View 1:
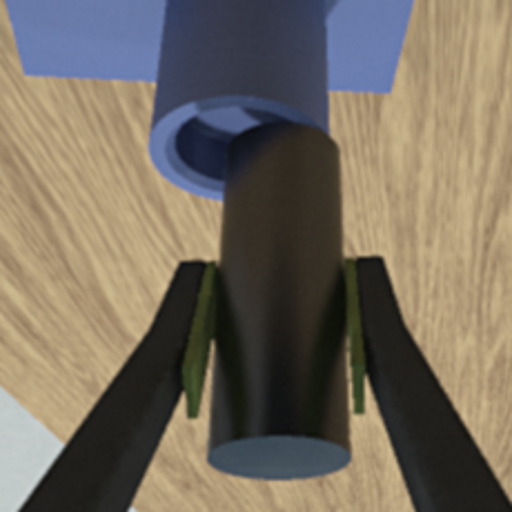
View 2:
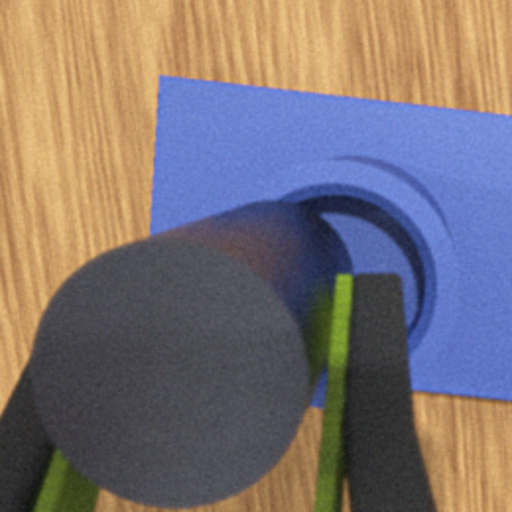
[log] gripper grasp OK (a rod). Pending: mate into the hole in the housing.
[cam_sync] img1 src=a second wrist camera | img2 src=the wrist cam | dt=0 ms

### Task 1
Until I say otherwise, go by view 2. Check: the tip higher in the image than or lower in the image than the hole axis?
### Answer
higher
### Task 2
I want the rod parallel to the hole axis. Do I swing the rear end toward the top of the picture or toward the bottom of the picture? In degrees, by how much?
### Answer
0°
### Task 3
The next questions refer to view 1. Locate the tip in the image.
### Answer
(283, 156)
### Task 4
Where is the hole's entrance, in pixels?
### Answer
(240, 153)
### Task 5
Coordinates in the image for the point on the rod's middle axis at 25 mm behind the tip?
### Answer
(282, 247)
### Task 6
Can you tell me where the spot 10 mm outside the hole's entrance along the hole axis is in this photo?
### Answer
(238, 188)
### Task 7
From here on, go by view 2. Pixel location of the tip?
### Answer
(274, 281)
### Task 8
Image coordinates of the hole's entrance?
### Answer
(334, 287)
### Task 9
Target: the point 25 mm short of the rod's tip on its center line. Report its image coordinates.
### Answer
(248, 304)
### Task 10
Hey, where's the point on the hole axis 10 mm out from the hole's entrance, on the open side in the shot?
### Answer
(328, 296)
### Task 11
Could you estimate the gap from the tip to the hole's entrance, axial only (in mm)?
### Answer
0
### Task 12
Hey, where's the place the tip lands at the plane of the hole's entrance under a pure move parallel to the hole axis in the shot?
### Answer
(274, 280)
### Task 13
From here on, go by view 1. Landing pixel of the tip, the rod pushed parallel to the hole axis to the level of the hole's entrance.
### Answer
(283, 155)
